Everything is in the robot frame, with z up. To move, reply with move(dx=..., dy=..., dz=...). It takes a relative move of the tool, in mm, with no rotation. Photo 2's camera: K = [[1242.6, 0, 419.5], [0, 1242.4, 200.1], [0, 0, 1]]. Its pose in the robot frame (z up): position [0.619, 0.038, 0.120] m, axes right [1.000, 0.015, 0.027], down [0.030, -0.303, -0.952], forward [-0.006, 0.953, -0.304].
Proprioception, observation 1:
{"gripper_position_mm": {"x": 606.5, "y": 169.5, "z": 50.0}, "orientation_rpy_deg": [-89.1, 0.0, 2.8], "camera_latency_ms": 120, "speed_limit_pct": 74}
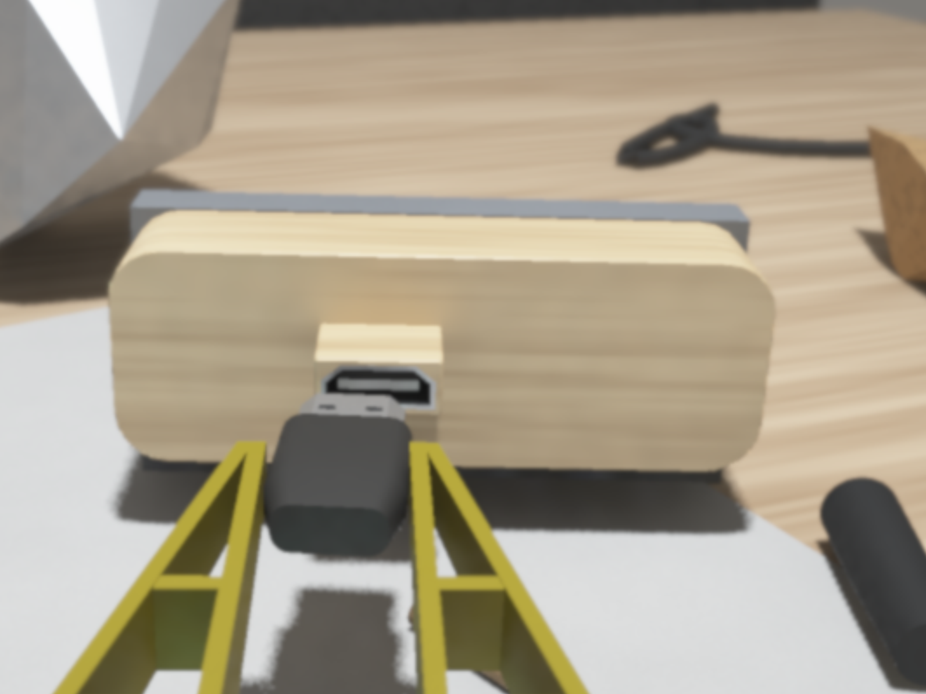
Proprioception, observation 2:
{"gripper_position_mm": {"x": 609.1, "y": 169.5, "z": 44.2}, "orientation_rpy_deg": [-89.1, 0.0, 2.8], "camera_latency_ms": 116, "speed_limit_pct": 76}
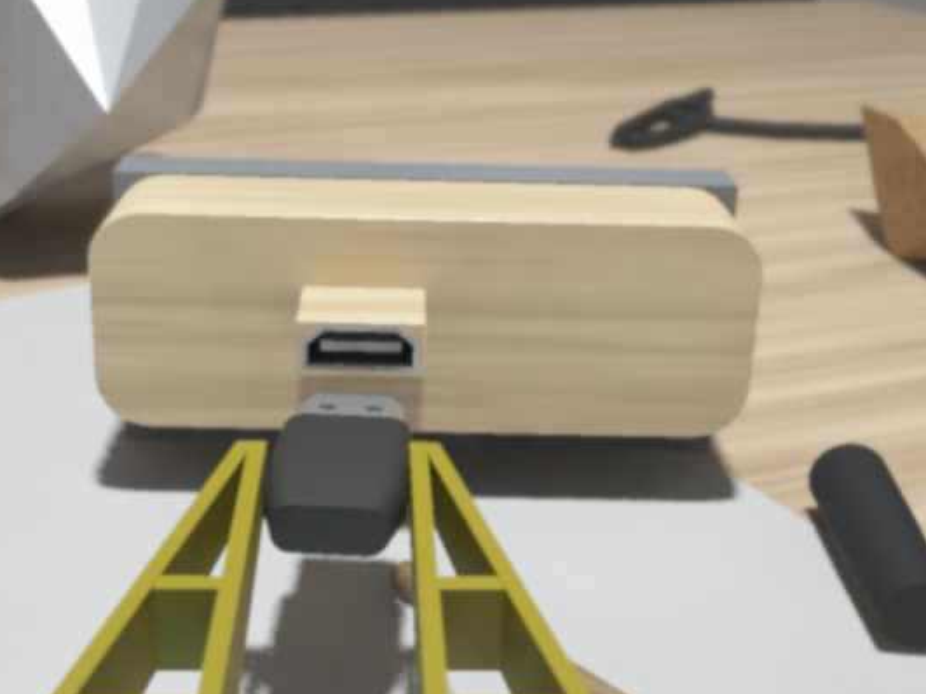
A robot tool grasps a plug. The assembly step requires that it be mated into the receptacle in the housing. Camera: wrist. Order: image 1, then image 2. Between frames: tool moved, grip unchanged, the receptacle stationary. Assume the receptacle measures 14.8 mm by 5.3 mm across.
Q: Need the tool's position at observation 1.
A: {"x": 606.5, "y": 169.5, "z": 50.0}
